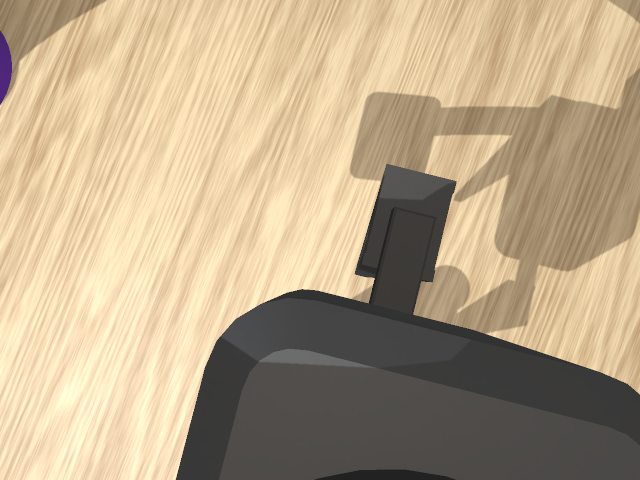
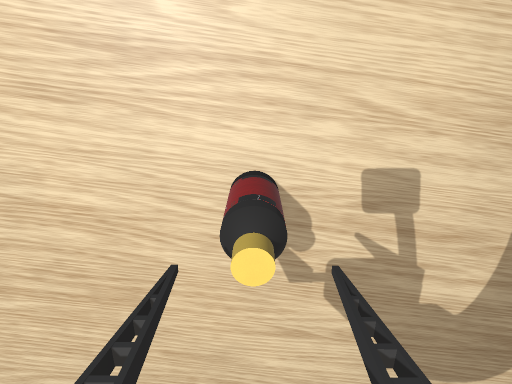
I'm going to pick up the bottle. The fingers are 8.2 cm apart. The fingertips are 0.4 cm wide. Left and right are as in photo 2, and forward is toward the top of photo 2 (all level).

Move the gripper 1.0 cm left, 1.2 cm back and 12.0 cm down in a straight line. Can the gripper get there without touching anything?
Yes.
